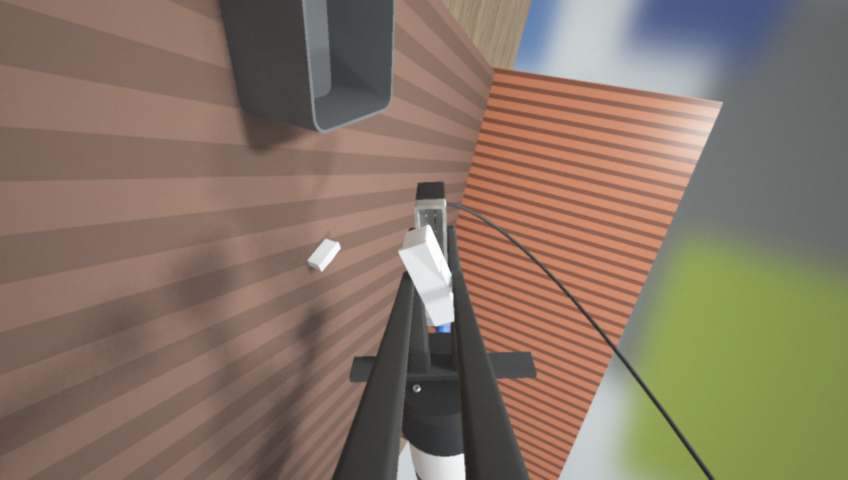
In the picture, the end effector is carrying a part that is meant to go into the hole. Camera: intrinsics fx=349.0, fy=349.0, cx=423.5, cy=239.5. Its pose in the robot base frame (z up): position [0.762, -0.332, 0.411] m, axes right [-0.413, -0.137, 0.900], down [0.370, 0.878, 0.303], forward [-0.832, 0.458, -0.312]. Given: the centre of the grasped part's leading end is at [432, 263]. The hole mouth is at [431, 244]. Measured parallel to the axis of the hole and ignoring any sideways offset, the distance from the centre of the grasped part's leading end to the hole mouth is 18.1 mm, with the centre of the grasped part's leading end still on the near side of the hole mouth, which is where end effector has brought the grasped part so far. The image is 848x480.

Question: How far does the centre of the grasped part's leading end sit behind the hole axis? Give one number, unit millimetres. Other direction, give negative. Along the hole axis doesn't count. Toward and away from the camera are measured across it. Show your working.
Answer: Leading end at [432, 263], hole at [431, 244]
Gap along the axis ≈ 18.1 mm
Pushed straight in, it lands at [433, 244]
Its miss has a component of 0.4 px toward the viewer
Scale that way ≈ 1.82 px/mm
Offset = 0.4 / 1.82 = 0.2 mm
Answer: -0.2
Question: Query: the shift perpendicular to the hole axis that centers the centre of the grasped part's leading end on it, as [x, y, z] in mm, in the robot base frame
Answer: [0.2, 0.3, -0.6]
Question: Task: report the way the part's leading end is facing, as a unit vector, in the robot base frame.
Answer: [-0.93, -0.01, -0.36]
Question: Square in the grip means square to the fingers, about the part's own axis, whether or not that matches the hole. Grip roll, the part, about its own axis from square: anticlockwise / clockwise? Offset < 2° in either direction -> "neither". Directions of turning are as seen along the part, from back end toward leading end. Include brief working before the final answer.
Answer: Across its leading end, its midline runs from [421, 267] to [444, 259]
Square in the fingers, that would run from [420, 263] to [445, 263]
So it's rolled about 22° anticlockwise
Answer: Anticlockwise
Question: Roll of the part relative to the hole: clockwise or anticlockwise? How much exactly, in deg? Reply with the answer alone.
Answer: Anticlockwise, 19°
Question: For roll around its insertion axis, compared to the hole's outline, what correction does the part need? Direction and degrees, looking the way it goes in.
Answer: Clockwise 19°
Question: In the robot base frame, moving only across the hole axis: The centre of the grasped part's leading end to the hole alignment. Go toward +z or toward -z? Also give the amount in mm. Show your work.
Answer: Move to the right ≈ -0.7 mm, along [-0.39, -0.14, 0.91]
Move away from the viewer ≈ 0.2 mm, along [-0.05, 0.99, 0.12]
z: -0.7 × 0.91 + 0.2 × 0.12 = -0.6 mm
Answer: -z, 0.6 mm
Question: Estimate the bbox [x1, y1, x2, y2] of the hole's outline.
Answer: [417, 208, 444, 277]
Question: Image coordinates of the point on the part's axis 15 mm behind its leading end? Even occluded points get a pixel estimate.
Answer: [431, 282]
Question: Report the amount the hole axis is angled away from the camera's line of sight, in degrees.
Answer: 28°
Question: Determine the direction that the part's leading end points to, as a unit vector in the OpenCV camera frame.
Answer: [0.06, -0.46, 0.89]
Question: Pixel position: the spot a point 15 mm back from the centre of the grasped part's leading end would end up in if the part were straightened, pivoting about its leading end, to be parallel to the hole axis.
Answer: [432, 282]
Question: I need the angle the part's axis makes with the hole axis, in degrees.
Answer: 2°
